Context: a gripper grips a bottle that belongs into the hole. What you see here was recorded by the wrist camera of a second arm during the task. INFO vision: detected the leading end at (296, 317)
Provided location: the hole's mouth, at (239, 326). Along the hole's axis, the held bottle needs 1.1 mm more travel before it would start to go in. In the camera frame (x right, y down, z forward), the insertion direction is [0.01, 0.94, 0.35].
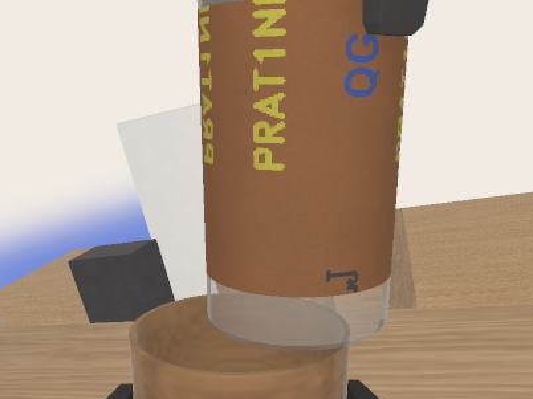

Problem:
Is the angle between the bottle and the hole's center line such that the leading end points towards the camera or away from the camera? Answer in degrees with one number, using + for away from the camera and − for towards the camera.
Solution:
0
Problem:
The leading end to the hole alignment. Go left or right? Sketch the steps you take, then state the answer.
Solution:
Leading end at (296, 317), hole at (239, 326)
Gap along the axis ≈ 1.1 mm
Pushed straight in, it lands at (296, 321)
Its miss has a component of 57.1 px right
Scale that way ≈ 3.89 px/mm
Offset = 57.1 / 3.89 = 14.7 mm
Answer: left
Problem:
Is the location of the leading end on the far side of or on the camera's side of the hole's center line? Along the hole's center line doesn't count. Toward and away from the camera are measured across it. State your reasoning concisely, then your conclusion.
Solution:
Leading end at (296, 317), hole at (239, 326)
Gap along the axis ≈ 1.1 mm
Pushed straight in, it lands at (296, 321)
Its miss has a component of 5.4 px away from the camera
Scale that way ≈ 1.42 px/mm
Offset = 5.4 / 1.42 = 3.8 mm
Answer: far side
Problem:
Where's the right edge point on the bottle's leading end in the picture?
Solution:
(377, 318)
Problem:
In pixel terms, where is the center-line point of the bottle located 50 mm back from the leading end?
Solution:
(300, 115)
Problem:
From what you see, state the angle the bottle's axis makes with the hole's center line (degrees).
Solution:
0°
